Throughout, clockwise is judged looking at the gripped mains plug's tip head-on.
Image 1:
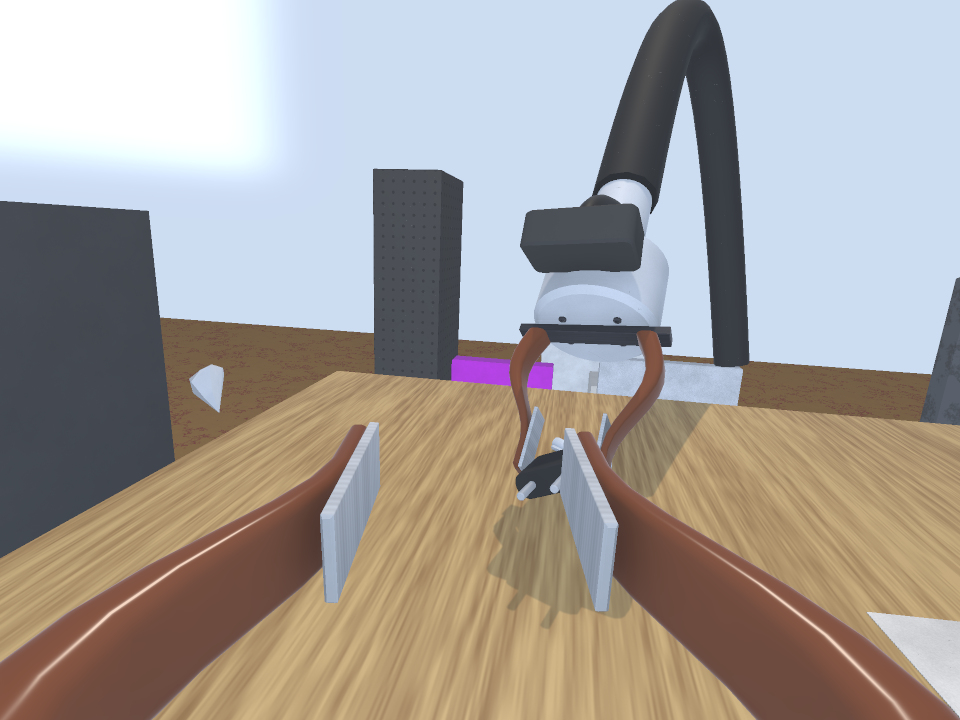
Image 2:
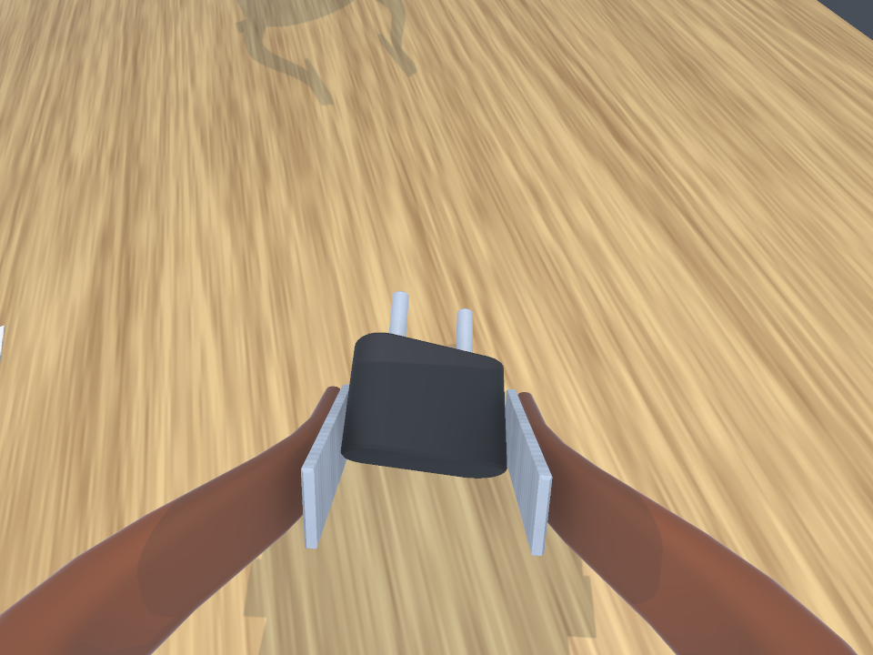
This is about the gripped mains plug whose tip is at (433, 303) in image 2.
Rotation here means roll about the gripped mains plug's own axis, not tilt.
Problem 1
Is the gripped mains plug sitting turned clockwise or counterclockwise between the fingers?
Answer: counterclockwise
